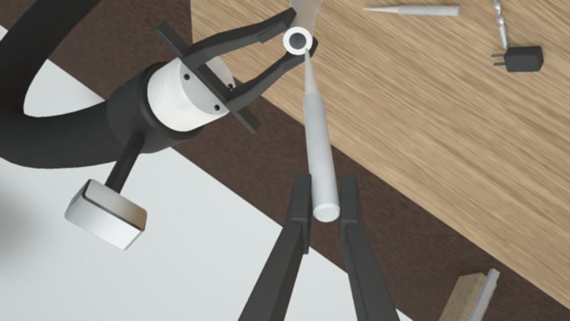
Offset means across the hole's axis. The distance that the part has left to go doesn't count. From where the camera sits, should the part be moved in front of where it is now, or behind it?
behind
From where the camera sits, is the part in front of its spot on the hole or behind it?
in front
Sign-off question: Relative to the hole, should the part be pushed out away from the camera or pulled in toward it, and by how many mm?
Out away from the camera, 6 mm
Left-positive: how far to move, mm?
6 mm
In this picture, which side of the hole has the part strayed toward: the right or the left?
It has strayed toward the right.
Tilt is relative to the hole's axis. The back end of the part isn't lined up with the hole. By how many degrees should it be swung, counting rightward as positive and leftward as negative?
-8°
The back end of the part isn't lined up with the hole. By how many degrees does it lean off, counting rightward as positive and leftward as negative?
+8°
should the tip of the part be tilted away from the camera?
yes
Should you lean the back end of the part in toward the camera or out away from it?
toward
